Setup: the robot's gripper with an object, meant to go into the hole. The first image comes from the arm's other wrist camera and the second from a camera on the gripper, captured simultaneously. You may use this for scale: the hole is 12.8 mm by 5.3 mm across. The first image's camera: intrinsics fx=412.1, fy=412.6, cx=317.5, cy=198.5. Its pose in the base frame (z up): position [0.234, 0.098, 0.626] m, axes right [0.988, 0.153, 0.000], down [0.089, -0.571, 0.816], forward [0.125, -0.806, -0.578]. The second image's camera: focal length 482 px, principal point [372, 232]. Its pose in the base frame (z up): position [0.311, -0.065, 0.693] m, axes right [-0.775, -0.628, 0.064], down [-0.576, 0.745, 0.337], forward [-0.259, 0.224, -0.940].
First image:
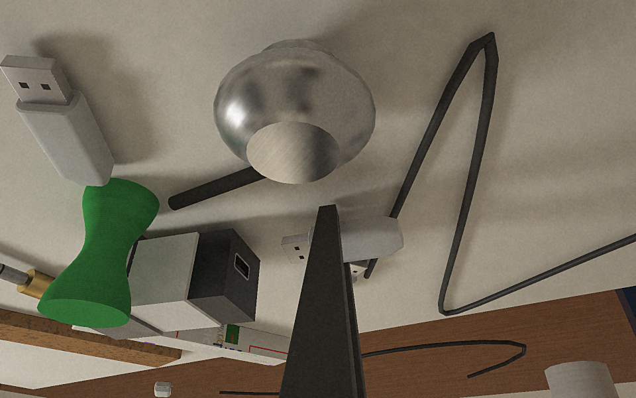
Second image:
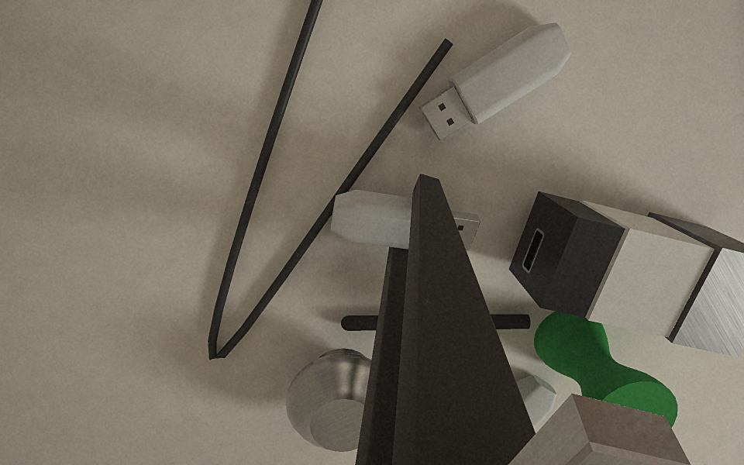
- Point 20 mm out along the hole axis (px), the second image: [475, 237]
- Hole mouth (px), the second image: [533, 250]
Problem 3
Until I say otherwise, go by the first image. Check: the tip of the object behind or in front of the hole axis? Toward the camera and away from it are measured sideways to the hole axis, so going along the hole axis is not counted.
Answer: Behind
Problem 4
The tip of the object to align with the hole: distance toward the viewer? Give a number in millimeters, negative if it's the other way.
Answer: +2.2
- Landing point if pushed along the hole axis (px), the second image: [527, 245]
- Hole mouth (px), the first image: [242, 266]
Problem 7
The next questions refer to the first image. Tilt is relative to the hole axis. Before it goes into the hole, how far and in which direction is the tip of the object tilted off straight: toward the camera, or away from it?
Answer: 5° away from the camera
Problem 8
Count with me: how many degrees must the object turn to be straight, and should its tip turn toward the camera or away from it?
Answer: 5 degrees, toward the camera.
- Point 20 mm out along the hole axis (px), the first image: [288, 260]
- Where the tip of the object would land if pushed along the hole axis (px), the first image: [243, 256]
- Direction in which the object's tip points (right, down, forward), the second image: [0.98, 0.14, 0.14]
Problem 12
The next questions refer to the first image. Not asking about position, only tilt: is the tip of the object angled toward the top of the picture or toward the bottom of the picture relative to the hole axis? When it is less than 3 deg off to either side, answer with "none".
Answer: none
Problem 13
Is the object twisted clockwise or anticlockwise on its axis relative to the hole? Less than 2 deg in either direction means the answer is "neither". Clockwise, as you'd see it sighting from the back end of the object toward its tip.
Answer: Clockwise
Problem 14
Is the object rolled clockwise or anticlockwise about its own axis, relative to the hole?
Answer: Clockwise
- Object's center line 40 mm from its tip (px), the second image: [352, 215]
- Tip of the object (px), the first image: [287, 250]
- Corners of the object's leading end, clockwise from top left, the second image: [477, 214], [480, 221], [469, 251], [466, 243]
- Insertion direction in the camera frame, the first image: [-0.96, 0.15, 0.22]
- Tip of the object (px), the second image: [473, 232]
